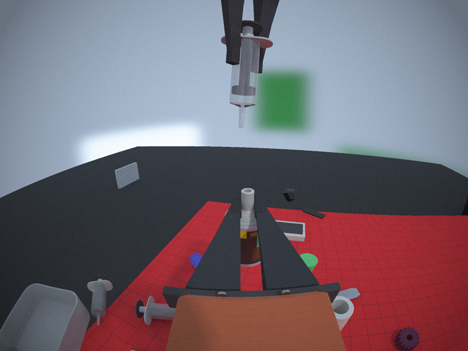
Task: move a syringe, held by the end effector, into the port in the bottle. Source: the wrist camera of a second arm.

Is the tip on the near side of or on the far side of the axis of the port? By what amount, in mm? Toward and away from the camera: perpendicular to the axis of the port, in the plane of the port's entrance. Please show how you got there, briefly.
Tip at (240, 128), port at (247, 190)
Gap along the axis ≈ 60.2 mm
Pushed straight in, it lands at (241, 190)
Its miss has a component of 0.2 px to the near side
Scale that way ≈ 0.46 px/mm
Offset = 0.2 / 0.46 = 0.4 mm
Answer: 0.4 mm to the near side

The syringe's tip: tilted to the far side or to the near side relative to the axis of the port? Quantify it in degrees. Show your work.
If it were straight, the syringe would be seen about 82° from end-on
It's seen about 88° from end-on
Its tail end leans 88 - 82 = 6° to the far side, so its tip points to the near side
Answer: 6° to the near side

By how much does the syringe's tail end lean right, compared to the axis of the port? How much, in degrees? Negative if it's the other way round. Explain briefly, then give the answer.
Tip at (240, 128)
50 mm back along its center line: (244, 72)
If it were straight, that would be at (239, 70)
The difference has a component of 4.9 px right
At about 1.18 px/mm, that's 4.9 / 1.18 = 4.2 mm
Its tail end leans asin(4.2 / 50) = 5° that way, so its tip points left
Answer: 5

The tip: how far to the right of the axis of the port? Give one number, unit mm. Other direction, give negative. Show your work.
Tip at (240, 128), port at (247, 190)
Gap along the axis ≈ 60.2 mm
Pushed straight in, it lands at (241, 190)
Its miss has a component of 6.3 px left
Scale that way ≈ 1.04 px/mm
Offset = 6.3 / 1.04 = 6.1 mm
Answer: -6.1

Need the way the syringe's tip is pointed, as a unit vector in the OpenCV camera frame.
[-0.07, 0.96, 0.27]

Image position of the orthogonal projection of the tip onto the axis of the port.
(247, 128)
